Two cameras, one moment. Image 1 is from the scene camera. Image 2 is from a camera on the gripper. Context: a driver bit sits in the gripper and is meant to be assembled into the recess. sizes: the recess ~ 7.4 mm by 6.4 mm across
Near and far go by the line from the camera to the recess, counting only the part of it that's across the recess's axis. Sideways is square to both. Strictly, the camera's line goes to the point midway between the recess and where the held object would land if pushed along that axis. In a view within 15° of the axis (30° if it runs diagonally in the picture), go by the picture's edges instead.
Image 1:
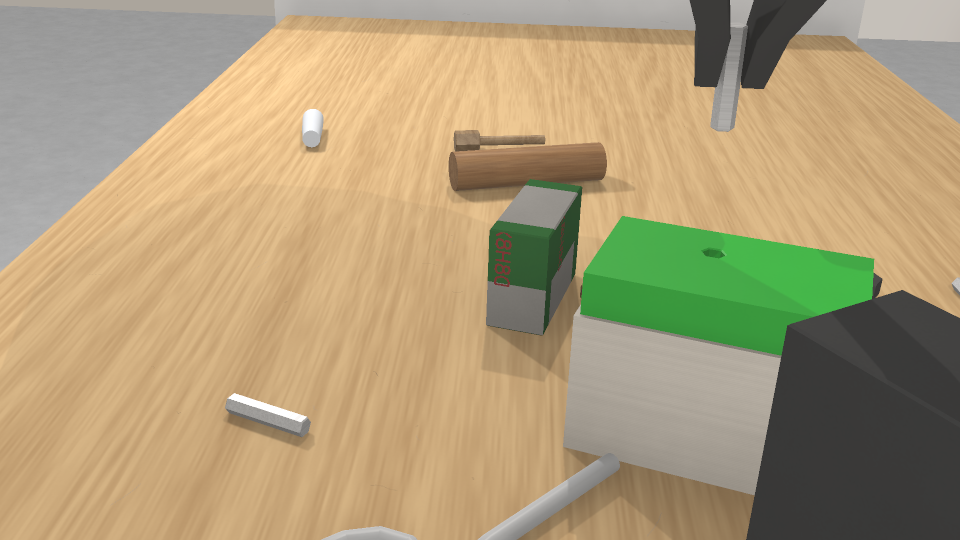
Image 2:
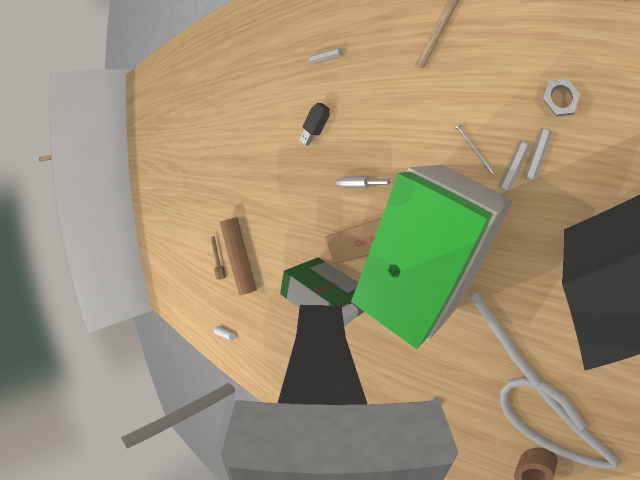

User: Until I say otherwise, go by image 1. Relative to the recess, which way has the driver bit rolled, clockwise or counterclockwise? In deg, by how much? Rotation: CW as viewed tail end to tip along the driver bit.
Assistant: Counterclockwise, 15°

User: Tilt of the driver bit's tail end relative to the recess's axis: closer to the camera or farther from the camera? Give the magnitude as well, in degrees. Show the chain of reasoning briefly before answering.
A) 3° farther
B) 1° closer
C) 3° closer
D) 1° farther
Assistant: If it were straight, the driver bit would be seen about 73° from end-on
It's seen about 70° from end-on
Its tail end leans 73 - 70 = 3° closer to the camera, so its tip points farther from the camera
=> C

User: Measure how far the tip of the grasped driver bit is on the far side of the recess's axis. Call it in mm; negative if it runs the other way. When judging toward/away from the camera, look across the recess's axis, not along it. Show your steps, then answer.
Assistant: Image 1: tip at (722, 128), recess at (714, 252)
Image 2: tip at (352, 310), recess at (394, 270)
Let g be the gap along the axis, d the offset away from image 1's camera, and s the offset to the right in image 1
s ≈ -3.0 mm
In image 1 it looks 36.8 mm out along the axis: 0.91 g + 0.41 d = 36.8
In image 2 it looks 5.2 mm across the axis (down is positive): -0.81 d - 0.59 s = 5.2
Solving: g = 42.3 mm, d = -4.2 mm
=> -4.2

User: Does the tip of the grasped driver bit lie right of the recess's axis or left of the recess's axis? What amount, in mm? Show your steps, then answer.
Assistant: Tip at (722, 128), recess at (714, 252)
Gap along the axis ≈ 42.1 mm
Pushed straight in, it lands at (703, 256)
Its miss has a component of 9.7 px left
Scale that way ≈ 3.25 px/mm
Offset = 9.7 / 3.25 = 3.0 mm
=> Left, 3.0 mm
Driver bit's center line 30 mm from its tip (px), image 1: (735, 27)
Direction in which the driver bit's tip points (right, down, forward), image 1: [0.00, 0.88, 0.48]
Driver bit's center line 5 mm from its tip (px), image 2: (345, 315)
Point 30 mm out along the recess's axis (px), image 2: (362, 290)
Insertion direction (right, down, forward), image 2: [0.66, -0.22, 0.72]
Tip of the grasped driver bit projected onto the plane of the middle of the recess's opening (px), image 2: (399, 279)
